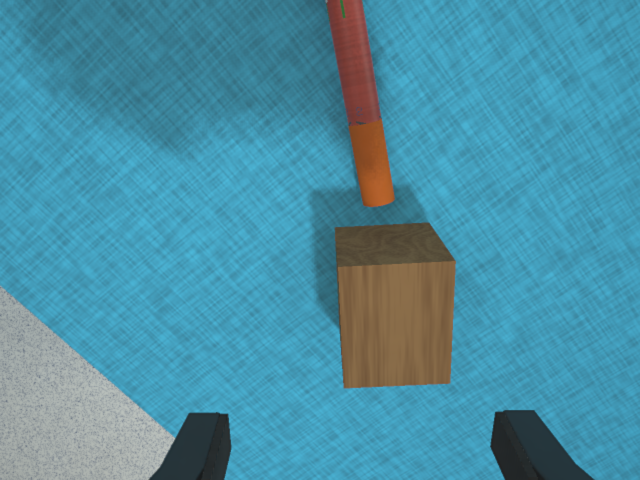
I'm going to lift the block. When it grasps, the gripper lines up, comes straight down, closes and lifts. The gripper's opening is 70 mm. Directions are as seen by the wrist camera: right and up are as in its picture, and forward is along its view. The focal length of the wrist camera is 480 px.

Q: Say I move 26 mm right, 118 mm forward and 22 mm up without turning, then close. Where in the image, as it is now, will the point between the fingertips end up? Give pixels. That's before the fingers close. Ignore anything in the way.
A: (391, 296)

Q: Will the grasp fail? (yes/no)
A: no
